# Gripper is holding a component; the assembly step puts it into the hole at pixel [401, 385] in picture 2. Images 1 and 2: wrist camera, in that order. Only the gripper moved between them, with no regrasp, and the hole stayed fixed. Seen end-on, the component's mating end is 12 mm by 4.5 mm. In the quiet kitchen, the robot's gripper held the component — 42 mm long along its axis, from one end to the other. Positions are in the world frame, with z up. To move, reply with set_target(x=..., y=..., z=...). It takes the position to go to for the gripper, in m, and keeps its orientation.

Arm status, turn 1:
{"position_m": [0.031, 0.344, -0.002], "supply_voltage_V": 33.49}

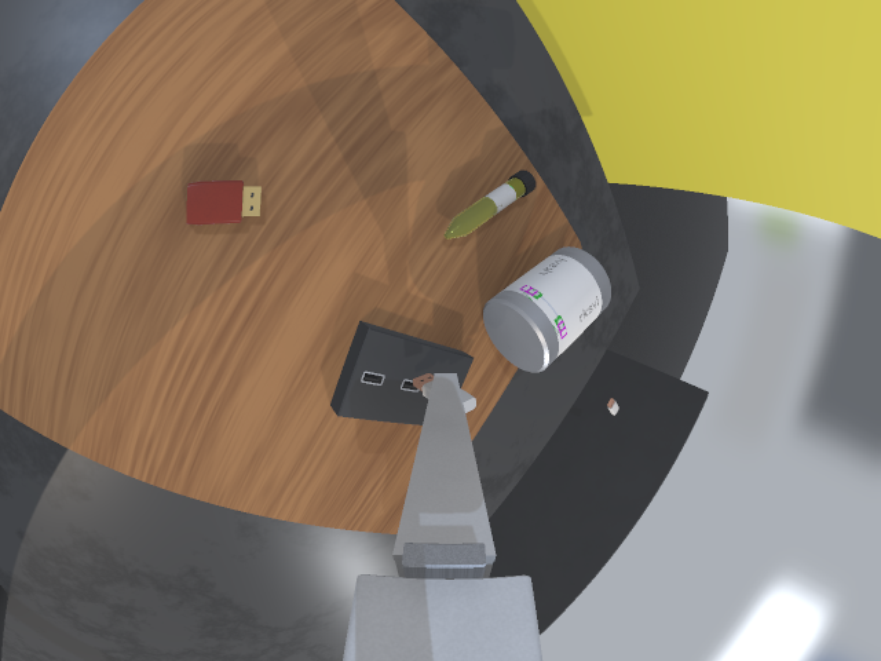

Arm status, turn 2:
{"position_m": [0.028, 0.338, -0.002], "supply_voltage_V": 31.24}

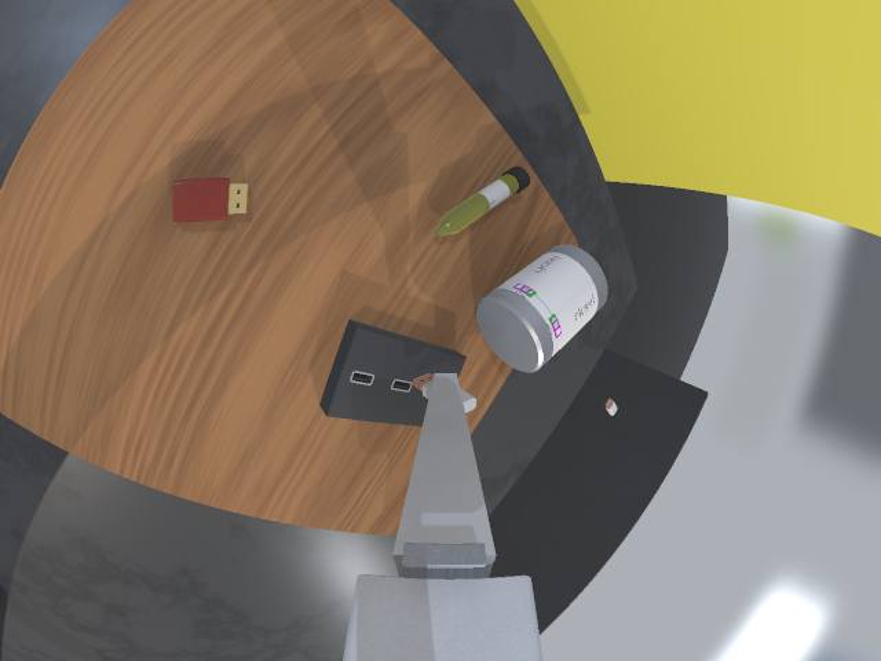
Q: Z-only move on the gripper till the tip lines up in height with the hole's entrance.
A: set_target(x=0.028, y=0.338, z=-0.009)

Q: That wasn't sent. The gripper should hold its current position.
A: set_target(x=0.028, y=0.338, z=-0.002)
